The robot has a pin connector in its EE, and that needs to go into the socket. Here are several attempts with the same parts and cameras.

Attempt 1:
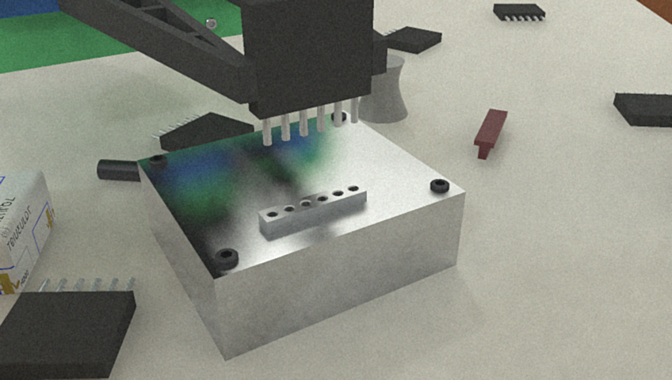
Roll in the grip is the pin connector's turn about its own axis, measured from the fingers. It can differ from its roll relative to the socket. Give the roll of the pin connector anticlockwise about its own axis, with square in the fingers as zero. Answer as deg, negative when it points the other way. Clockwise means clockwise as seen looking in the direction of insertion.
0
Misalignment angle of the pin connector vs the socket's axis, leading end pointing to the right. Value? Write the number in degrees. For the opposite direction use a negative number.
0
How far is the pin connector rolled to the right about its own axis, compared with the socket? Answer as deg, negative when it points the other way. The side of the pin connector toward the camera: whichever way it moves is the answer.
0

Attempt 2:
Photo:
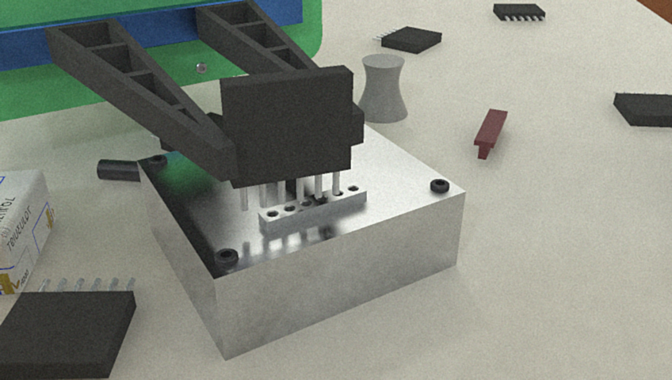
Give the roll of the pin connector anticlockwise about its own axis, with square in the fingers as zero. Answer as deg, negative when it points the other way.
-10
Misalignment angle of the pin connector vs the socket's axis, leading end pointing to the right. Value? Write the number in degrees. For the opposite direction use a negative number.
-1
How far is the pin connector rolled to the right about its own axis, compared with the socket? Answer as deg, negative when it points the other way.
-10

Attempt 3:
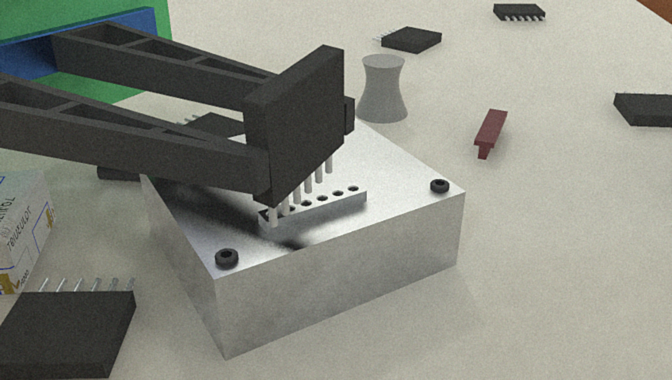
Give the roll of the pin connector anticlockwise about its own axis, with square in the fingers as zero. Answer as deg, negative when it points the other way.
0
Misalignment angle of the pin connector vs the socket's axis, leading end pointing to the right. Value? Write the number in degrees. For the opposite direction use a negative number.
1
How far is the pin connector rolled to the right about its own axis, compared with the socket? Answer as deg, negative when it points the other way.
28
